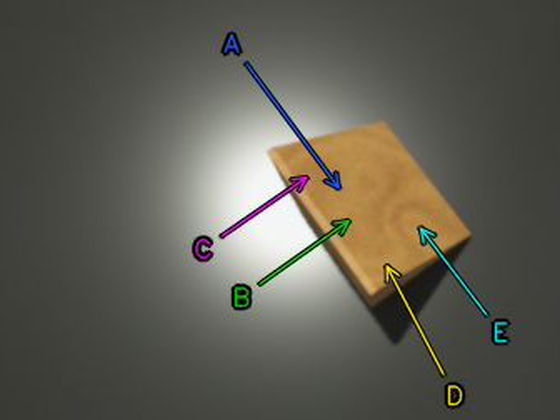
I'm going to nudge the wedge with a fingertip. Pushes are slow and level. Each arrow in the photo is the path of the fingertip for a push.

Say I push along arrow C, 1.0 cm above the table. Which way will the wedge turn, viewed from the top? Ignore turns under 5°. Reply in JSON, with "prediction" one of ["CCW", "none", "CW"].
{"prediction": "CW"}
